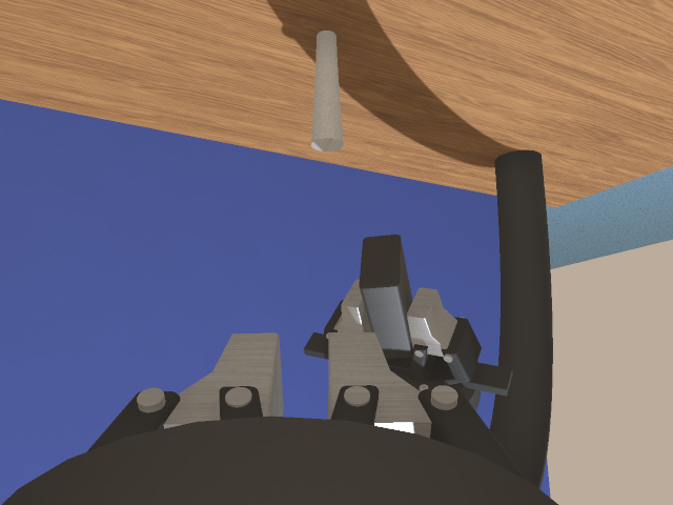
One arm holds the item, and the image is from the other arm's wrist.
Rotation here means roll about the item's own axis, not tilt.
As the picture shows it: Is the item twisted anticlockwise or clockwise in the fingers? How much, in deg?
18 degrees anticlockwise

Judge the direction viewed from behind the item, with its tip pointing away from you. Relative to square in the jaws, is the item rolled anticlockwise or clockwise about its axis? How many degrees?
18 degrees clockwise
